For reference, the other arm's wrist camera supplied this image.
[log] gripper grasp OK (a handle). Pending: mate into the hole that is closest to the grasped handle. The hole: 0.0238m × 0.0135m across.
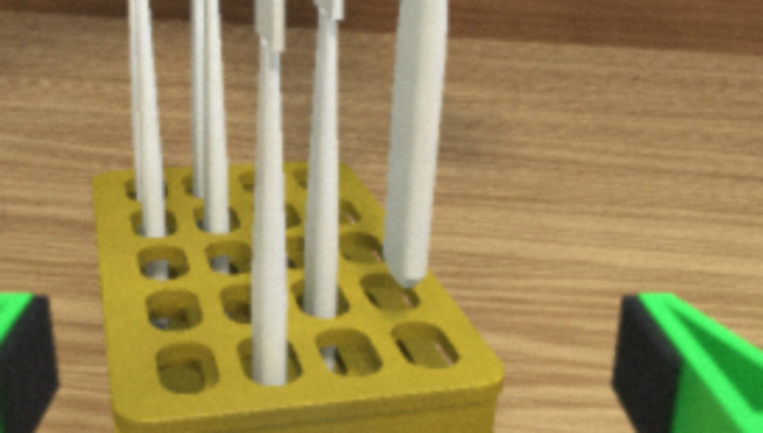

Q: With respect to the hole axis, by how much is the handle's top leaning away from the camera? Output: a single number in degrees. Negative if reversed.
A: -1
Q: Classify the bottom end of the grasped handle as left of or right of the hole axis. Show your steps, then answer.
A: Lower end at [402, 278], hole at [424, 344]
Gap along the axis ≈ 18.0 mm
Pushed straight in, it lands at [398, 346]
Its miss has a component of 25.7 px left
Scale that way ≈ 4.17 px/mm
Offset = 25.7 / 4.17 = 6.2 mm
=> Left
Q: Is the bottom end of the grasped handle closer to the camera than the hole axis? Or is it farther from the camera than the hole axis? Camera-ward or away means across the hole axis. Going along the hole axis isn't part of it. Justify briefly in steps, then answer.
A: Lower end at [402, 278], hole at [424, 344]
Gap along the axis ≈ 18.0 mm
Pushed straight in, it lands at [398, 346]
Its miss has a component of 4.8 px closer to the camera
Scale that way ≈ 2.02 px/mm
Offset = 4.8 / 2.02 = 2.4 mm
=> Closer
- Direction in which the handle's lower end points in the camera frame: [-0.04, 0.88, 0.48]
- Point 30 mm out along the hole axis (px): [433, 228]
